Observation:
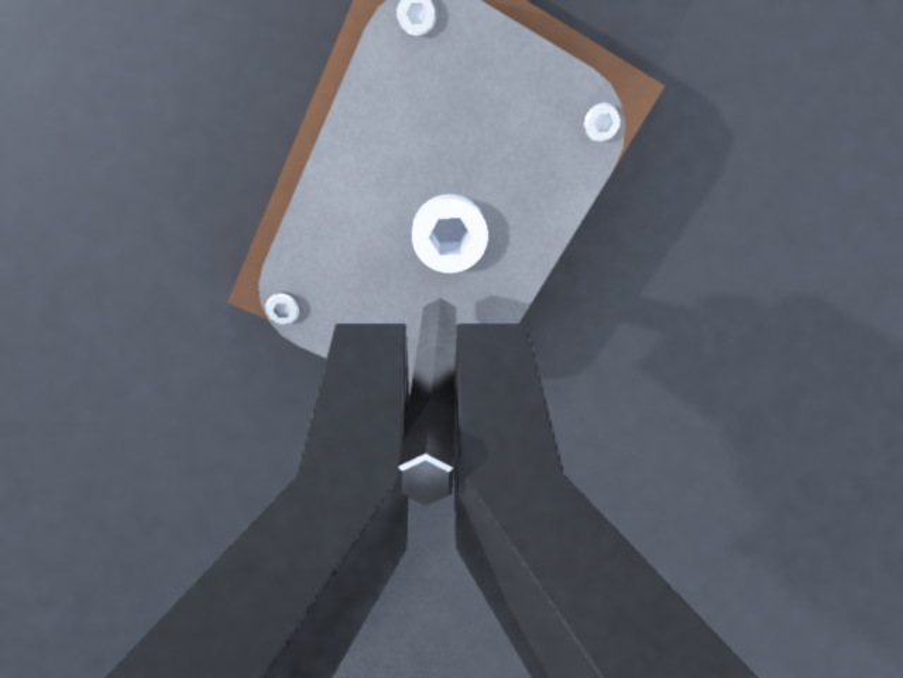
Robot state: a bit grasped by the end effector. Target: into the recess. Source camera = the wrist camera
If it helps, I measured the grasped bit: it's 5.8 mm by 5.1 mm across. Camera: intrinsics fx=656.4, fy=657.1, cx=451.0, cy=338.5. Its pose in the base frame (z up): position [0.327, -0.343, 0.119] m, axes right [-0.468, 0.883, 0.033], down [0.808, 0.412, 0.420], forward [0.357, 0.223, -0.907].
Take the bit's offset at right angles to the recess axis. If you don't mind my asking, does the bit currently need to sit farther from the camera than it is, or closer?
closer

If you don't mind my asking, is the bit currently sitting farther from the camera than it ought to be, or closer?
farther
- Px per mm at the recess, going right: 6.6
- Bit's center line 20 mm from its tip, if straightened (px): (442, 376)

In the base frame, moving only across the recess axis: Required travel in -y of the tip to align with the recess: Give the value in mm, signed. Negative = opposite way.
4
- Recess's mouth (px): (450, 236)
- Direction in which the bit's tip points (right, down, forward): [0.02, -0.40, 0.92]

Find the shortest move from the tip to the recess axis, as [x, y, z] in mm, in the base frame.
[-10.8, -3.9, 0.0]

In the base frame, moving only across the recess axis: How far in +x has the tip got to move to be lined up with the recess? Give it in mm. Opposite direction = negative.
-11

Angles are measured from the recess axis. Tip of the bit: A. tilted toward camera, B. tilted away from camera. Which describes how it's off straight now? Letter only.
B
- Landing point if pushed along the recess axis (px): (439, 306)
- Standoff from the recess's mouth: 3 mm
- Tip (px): (440, 315)

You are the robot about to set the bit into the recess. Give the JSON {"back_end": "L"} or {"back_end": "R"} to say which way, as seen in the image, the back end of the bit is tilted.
{"back_end": "L"}

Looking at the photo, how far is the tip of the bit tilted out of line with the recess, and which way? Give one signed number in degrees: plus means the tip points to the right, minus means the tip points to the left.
3°
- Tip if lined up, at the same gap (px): (450, 243)
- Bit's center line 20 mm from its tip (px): (435, 373)

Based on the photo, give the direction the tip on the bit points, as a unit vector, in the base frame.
[0.00, 0.06, -1.00]
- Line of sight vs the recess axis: 16°
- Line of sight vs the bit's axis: 21°

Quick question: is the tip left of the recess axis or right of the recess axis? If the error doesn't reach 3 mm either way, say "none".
none

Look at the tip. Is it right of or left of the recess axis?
Left
